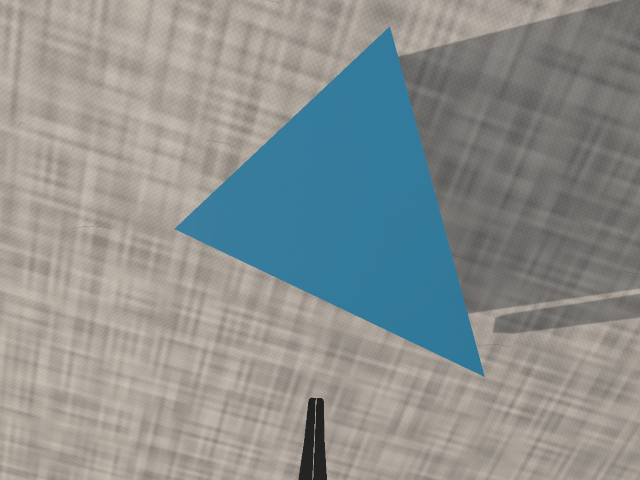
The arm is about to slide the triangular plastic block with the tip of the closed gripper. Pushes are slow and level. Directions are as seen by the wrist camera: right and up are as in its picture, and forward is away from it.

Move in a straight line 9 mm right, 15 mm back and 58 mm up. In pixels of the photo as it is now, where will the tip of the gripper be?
[347, 208]

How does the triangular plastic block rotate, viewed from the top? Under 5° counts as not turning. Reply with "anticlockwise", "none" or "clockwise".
none

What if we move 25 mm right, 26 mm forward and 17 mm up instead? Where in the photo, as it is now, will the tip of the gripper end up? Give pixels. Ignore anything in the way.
[382, 328]

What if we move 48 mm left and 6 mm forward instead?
[165, 397]

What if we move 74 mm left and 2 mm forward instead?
[73, 403]

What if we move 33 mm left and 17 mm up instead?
[207, 349]
